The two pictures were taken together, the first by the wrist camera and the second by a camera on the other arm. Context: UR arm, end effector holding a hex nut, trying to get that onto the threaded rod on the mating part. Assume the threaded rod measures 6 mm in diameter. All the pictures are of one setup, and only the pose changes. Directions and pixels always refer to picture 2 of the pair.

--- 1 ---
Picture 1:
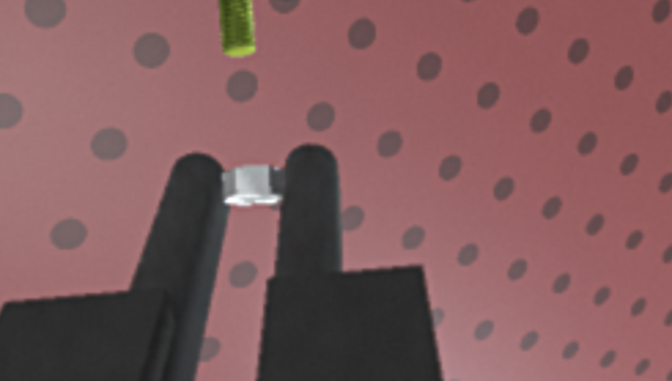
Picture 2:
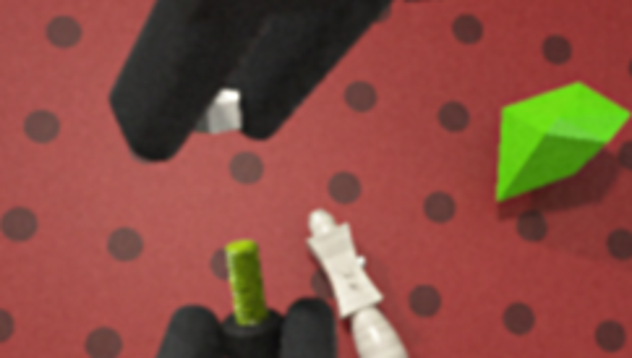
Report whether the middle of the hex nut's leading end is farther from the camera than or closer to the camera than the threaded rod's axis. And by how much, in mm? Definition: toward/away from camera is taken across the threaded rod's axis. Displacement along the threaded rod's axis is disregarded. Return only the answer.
farther, 3.6 mm

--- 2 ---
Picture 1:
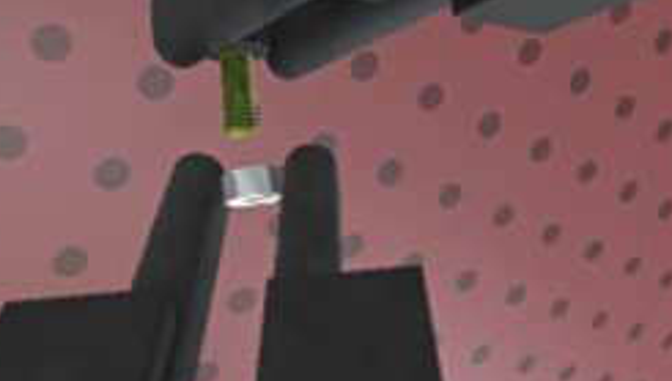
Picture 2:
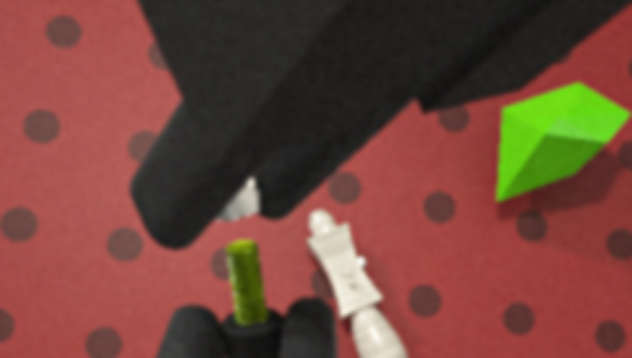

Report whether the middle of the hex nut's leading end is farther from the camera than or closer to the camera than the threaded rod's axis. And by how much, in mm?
closer, 1.6 mm

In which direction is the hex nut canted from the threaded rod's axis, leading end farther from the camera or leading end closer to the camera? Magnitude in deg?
farther, 3°

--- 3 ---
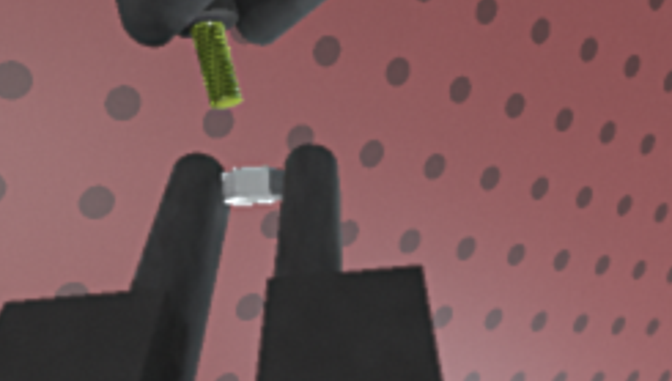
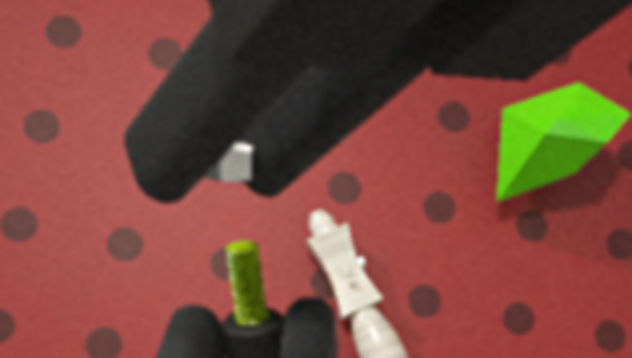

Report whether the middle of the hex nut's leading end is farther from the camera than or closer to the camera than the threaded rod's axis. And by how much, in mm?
farther, 0.5 mm

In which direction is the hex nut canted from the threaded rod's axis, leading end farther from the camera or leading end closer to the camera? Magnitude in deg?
closer, 6°
